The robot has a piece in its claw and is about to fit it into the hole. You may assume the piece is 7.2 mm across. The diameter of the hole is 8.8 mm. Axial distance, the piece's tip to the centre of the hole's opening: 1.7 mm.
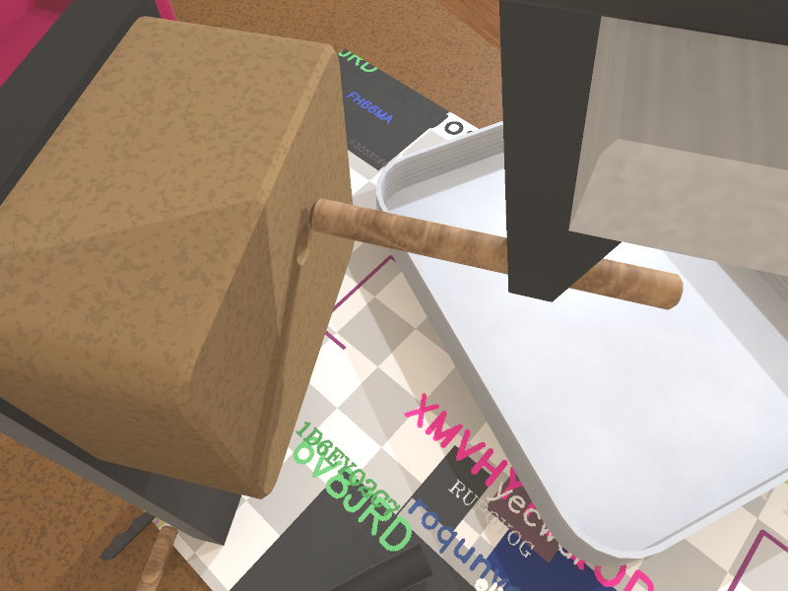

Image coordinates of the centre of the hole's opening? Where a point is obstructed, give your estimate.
x=304, y=243
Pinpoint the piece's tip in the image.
x=313, y=213
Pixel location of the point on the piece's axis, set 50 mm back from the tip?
x=549, y=265
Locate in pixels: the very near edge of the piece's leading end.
x=309, y=212
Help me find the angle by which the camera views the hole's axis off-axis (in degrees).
74°
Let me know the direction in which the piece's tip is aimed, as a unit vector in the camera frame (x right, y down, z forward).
[-0.97, -0.23, 0.13]
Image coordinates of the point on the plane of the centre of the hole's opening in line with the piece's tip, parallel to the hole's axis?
x=305, y=212
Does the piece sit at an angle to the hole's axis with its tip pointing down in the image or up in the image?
up
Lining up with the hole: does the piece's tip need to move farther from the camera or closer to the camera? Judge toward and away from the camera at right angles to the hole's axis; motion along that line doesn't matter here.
farther
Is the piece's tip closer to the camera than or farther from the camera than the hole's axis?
closer
